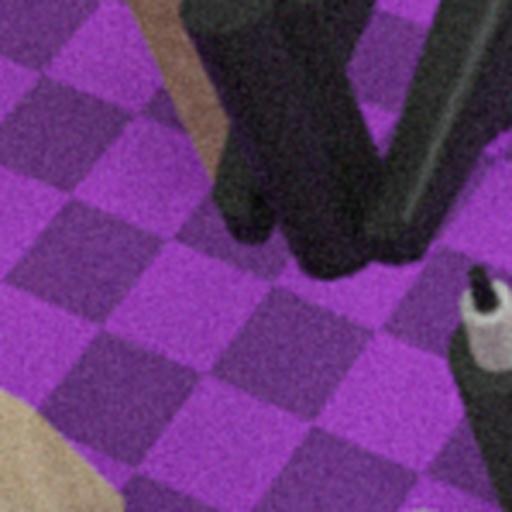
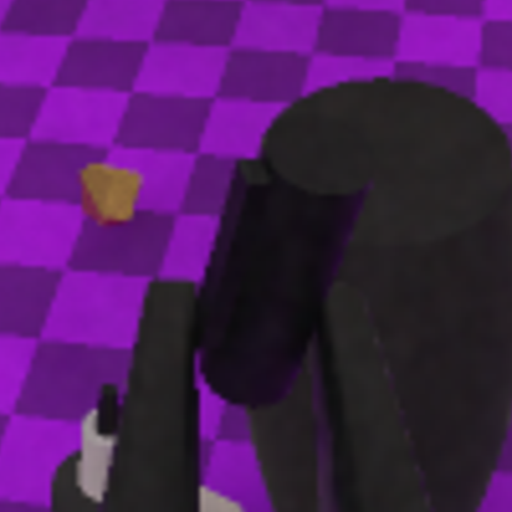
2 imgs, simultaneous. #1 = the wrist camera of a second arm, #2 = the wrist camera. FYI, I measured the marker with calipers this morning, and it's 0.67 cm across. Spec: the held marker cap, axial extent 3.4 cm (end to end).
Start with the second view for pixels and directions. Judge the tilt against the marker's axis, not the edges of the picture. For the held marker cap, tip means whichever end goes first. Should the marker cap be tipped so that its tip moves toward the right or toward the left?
Its tip should move toward the right.
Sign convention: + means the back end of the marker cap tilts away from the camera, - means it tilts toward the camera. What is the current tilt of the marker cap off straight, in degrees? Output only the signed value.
-8
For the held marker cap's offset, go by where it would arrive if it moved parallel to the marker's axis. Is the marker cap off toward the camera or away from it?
away
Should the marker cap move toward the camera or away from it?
toward
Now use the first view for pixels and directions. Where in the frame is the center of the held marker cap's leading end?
[341, 247]
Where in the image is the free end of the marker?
[476, 271]
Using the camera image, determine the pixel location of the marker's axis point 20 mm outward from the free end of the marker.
[439, 158]
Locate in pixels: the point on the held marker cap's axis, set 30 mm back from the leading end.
[245, 31]
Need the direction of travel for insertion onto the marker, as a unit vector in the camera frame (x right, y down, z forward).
[0.16, 0.42, 0.89]
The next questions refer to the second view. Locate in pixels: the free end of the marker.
[109, 389]
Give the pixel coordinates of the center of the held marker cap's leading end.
[246, 369]
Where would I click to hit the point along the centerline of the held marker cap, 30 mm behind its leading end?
[310, 183]
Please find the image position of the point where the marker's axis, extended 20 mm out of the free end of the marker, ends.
[111, 250]
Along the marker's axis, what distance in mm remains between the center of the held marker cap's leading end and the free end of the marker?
2.6 mm
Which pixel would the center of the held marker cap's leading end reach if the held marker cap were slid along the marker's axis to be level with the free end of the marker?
[244, 386]
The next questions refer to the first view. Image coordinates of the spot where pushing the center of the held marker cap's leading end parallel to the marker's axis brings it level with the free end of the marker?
[347, 261]
